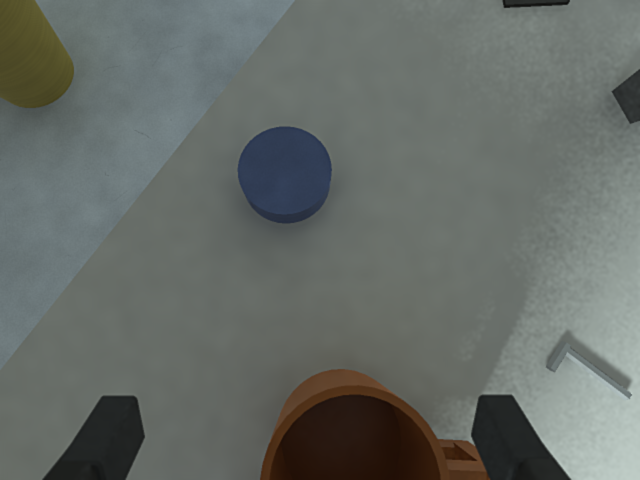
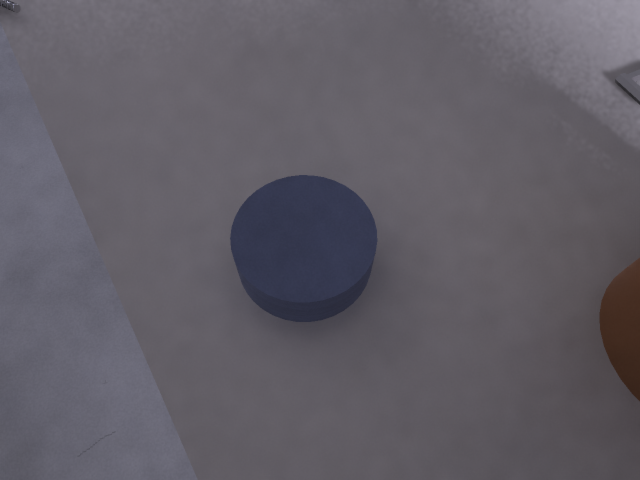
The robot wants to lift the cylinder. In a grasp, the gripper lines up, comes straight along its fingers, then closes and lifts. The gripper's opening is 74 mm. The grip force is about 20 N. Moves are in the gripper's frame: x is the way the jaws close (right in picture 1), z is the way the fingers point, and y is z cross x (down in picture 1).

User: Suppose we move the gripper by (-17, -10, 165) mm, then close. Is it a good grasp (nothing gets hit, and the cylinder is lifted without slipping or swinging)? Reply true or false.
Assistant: false

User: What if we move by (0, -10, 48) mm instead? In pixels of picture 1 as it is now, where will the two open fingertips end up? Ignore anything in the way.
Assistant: (193, 276) and (422, 277)

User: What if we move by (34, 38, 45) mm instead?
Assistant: (300, 399) and (504, 398)
